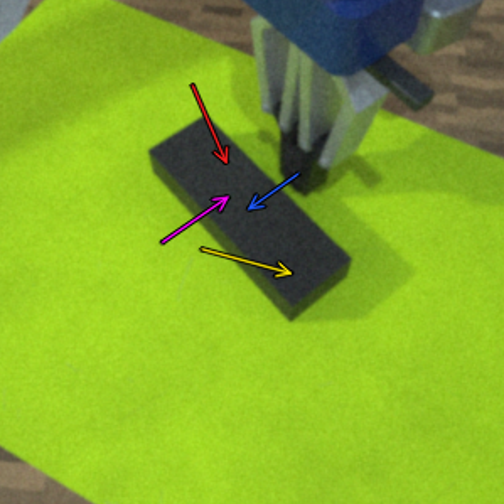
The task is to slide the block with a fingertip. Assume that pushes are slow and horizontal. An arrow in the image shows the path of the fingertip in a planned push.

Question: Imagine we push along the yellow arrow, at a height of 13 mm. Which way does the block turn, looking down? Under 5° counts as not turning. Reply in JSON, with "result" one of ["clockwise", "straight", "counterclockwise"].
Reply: {"result": "counterclockwise"}
